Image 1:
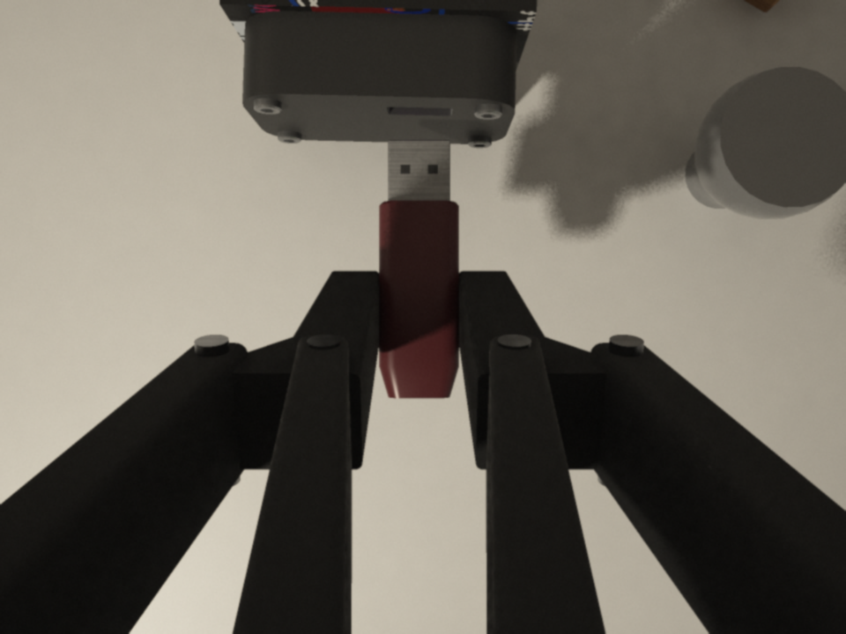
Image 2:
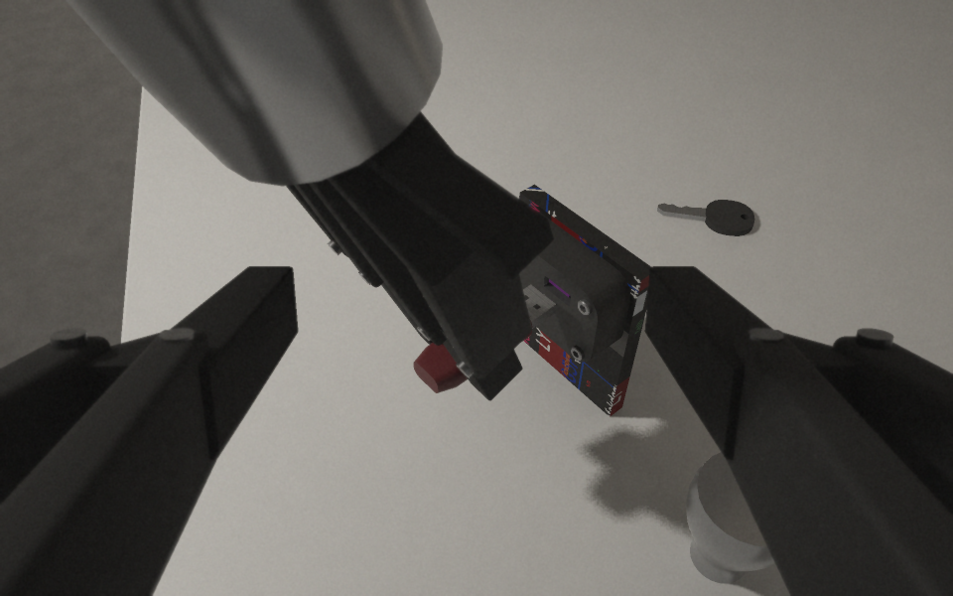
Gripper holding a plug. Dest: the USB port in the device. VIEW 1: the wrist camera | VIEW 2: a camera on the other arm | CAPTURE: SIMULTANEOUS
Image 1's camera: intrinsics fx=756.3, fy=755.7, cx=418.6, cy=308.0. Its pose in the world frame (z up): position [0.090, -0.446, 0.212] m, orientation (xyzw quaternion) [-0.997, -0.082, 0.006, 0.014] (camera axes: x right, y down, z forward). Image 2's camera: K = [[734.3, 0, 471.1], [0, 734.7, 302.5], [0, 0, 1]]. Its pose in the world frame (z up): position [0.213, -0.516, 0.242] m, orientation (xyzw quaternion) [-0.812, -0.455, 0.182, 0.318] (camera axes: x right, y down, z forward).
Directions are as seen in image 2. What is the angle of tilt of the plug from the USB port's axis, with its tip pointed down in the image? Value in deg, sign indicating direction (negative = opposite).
-1
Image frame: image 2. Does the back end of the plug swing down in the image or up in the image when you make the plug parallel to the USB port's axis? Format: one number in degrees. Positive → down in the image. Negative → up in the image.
-1
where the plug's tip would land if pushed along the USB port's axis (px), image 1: (419, 110)
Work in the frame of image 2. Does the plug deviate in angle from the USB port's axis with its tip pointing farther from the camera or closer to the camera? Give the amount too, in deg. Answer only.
1 deg farther
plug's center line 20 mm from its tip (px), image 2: (498, 328)
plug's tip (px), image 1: (419, 142)
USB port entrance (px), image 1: (419, 111)
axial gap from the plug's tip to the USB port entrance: 6.3 mm
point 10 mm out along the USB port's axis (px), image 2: (534, 305)
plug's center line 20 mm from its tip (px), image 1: (419, 244)
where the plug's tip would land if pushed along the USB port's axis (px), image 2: (557, 289)
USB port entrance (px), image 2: (556, 291)
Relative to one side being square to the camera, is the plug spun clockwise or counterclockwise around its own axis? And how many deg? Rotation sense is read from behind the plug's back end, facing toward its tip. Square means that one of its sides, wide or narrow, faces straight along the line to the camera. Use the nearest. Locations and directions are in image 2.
32 deg counterclockwise
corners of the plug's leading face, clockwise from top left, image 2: (531, 283), (556, 304), (555, 313), (530, 293)
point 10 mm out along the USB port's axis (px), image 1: (418, 162)
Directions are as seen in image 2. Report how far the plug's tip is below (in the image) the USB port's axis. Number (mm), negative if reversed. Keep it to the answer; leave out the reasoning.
-0.4
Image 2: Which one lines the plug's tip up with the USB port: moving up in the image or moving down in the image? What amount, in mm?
0.4 mm down
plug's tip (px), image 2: (543, 298)
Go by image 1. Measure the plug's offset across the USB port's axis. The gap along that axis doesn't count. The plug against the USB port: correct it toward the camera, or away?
away
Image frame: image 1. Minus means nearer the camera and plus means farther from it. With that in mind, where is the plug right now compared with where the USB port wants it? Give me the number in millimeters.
-0.8 mm
